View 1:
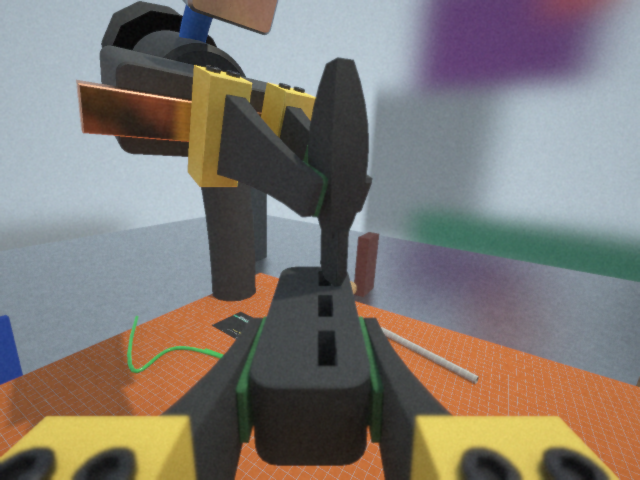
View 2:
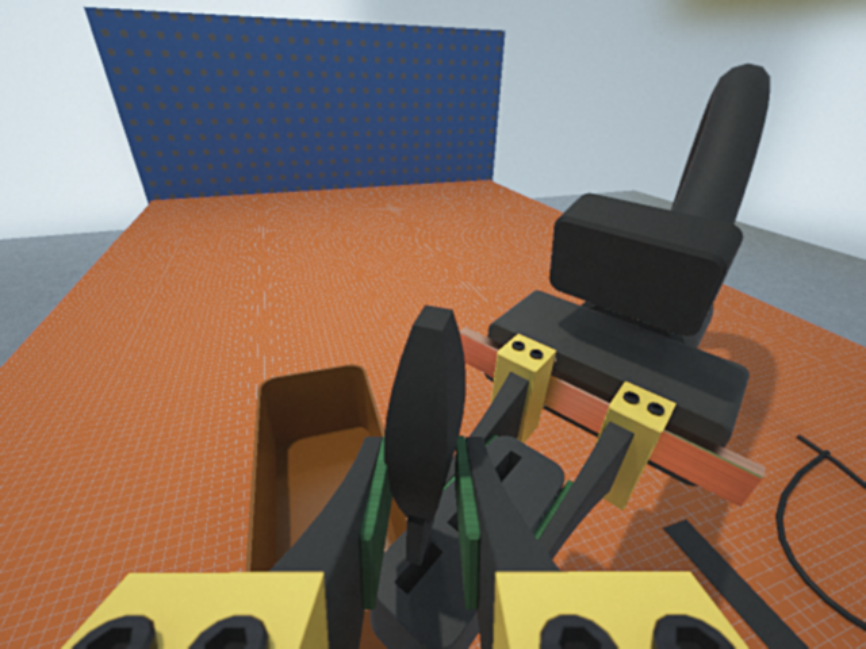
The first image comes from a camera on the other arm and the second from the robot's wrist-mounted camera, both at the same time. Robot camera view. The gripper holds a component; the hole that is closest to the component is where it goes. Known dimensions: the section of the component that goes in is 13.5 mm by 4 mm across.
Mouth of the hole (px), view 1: [324, 278]
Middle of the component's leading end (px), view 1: [332, 281]
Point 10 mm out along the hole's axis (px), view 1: [324, 252]
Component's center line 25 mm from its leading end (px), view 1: [334, 212]
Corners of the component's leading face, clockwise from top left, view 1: [324, 277], [330, 276], [341, 285], [334, 286]
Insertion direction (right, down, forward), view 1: [0.00, 0.96, 0.27]
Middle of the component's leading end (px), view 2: [420, 548]
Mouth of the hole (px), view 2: [419, 566]
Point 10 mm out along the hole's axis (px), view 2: [421, 544]
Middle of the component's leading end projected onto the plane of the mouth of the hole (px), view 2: [420, 548]
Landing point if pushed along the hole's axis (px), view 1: [332, 282]
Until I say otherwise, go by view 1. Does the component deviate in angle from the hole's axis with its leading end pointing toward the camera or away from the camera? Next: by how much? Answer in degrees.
0.2° away
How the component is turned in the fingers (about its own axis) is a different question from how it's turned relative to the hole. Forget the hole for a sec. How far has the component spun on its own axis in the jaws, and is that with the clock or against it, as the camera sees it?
15.3 degrees with the clock
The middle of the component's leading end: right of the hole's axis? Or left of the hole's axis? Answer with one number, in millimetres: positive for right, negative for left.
2.9
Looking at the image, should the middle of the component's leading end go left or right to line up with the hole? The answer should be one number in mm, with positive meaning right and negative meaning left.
-2.9
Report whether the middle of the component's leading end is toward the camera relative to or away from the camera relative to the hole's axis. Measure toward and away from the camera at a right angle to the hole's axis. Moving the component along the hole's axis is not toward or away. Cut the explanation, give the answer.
Toward
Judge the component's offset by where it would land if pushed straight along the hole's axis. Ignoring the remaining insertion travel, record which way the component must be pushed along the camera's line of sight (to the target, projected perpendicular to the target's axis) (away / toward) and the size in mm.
Away, 3.5 mm
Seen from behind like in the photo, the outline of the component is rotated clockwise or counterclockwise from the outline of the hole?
counterclockwise
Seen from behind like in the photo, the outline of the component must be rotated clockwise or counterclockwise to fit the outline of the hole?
clockwise
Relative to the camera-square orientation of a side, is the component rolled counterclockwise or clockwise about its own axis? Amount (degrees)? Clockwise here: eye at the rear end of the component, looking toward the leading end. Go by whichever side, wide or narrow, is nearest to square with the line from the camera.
27.4° counterclockwise
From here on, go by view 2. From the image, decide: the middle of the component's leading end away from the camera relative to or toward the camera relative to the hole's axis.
Away
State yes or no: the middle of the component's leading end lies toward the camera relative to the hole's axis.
No
